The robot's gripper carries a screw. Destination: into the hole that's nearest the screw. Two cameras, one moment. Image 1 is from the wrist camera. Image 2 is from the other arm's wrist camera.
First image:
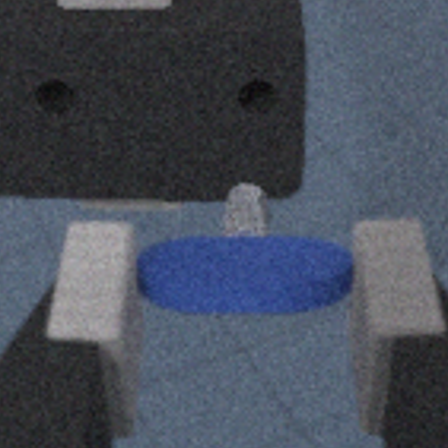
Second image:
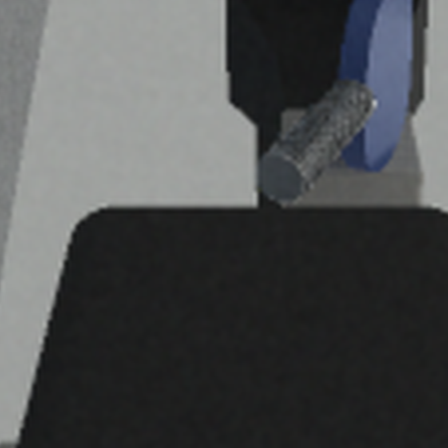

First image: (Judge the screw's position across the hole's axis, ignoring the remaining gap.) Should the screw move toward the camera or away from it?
toward
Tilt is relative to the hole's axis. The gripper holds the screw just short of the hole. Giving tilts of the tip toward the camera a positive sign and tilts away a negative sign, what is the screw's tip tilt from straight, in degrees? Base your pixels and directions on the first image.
-24.2°
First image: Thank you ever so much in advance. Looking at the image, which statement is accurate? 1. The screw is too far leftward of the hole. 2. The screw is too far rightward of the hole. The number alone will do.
1
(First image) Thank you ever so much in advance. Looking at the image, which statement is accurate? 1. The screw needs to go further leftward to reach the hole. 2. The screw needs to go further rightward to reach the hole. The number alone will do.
2
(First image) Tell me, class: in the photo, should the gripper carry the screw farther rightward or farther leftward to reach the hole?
It should carry it farther rightward.
